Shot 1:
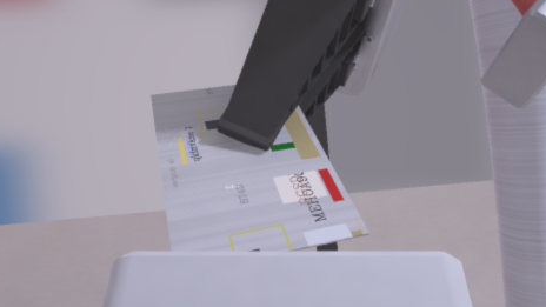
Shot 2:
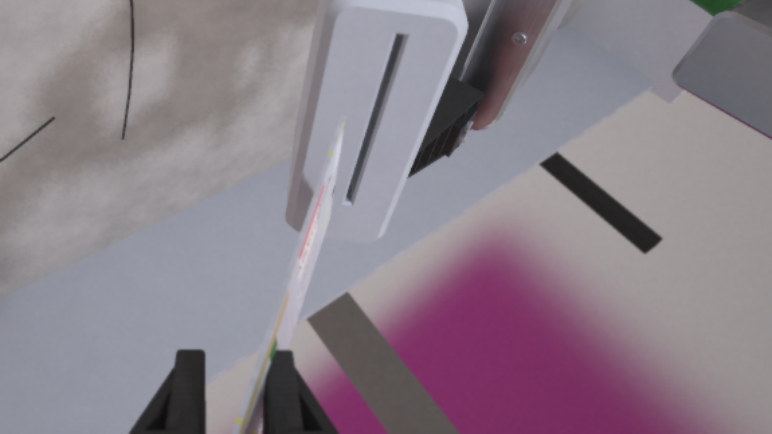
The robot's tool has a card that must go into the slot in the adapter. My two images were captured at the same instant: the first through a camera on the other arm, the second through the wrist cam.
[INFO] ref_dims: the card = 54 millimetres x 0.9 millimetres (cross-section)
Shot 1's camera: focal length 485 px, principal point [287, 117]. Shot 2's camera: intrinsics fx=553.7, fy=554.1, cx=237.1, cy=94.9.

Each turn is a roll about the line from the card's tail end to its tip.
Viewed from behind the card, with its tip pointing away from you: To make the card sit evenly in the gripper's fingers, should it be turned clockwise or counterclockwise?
clockwise
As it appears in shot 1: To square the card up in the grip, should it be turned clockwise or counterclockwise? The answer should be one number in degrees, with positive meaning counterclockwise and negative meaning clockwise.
+5
